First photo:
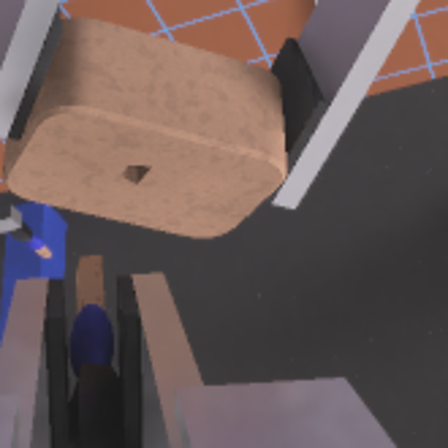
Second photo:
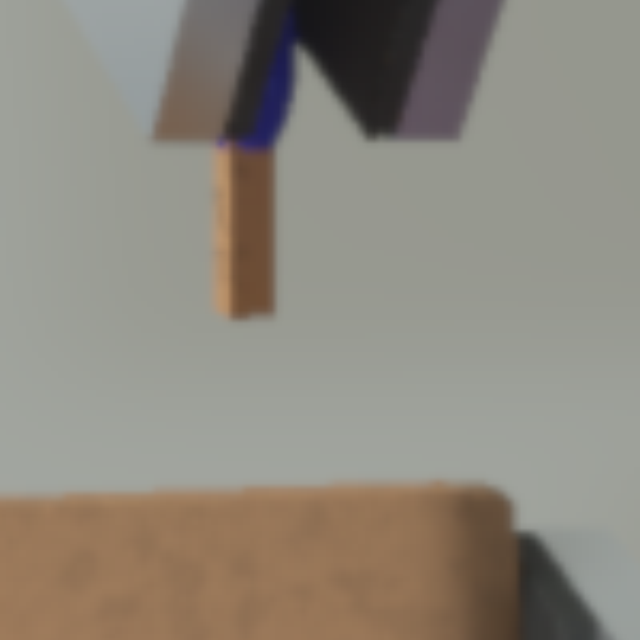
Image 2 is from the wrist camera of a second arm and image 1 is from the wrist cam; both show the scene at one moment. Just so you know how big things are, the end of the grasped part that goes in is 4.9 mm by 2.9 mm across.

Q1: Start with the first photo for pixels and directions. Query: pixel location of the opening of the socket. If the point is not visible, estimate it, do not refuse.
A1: (134, 173)
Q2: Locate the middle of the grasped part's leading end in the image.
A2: (88, 265)
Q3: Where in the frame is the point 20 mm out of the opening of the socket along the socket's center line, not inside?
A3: (130, 300)
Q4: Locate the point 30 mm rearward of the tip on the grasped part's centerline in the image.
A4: (95, 439)
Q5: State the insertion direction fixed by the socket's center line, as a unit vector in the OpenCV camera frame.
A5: [0.09, -0.88, 0.47]
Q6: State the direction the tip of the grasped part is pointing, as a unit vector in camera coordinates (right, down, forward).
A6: [0.04, -0.68, 0.73]
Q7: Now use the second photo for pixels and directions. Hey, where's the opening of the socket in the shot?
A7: (186, 520)
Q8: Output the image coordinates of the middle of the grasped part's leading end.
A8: (245, 314)
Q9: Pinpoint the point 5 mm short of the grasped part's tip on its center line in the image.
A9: (246, 228)
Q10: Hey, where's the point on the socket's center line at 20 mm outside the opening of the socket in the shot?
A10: (171, 165)
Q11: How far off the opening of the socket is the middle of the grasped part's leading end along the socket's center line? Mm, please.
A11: 12.7 mm
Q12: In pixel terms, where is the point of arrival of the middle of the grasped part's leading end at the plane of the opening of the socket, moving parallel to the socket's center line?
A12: (255, 532)
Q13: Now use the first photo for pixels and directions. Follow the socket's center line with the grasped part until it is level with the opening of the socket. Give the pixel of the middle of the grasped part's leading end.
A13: (92, 188)
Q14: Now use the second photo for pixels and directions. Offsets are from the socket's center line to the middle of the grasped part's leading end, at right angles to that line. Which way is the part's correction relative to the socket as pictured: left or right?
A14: Left
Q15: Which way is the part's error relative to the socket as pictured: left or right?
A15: Right
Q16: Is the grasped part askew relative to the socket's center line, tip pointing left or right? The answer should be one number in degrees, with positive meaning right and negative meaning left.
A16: -3
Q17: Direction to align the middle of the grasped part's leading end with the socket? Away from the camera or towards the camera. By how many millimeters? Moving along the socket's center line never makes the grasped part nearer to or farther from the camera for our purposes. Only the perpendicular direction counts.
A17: towards, 6.6 mm
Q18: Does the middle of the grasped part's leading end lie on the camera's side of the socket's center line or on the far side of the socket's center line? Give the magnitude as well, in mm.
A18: far side, 6.6 mm
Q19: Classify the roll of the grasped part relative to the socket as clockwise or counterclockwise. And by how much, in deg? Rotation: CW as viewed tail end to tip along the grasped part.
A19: Unclear from this view: somewhere between 13° clockwise and 17° counterclockwise. A closer look or another angle would help.
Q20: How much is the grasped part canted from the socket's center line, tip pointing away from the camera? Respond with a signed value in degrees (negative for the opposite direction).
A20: 19
